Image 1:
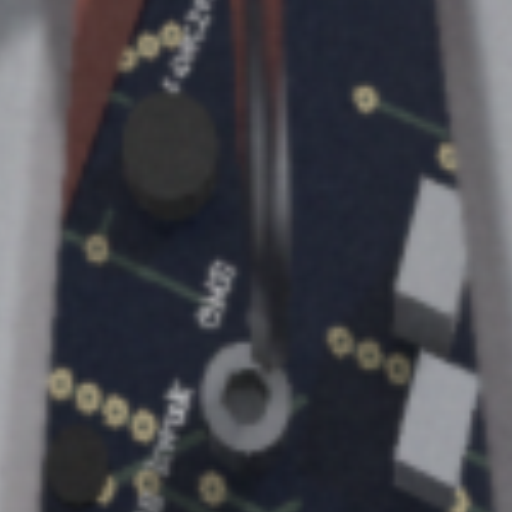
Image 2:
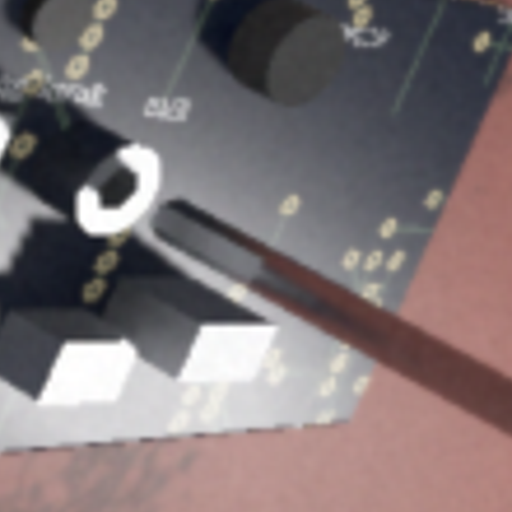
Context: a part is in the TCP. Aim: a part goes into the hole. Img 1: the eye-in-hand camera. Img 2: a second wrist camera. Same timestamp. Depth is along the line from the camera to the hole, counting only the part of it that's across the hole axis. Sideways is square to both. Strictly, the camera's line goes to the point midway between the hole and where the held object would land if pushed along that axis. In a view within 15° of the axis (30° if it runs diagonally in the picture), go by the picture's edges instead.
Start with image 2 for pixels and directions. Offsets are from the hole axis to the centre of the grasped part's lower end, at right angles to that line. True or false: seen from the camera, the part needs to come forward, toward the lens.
True
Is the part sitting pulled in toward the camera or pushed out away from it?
Pushed out away from the camera, 2.9 mm.
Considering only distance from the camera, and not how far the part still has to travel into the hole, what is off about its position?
It is too far from the camera
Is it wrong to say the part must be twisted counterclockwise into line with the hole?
Yes
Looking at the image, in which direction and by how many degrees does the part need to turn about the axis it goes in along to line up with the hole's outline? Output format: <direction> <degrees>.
clockwise 20
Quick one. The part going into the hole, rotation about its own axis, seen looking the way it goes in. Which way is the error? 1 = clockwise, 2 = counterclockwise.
2
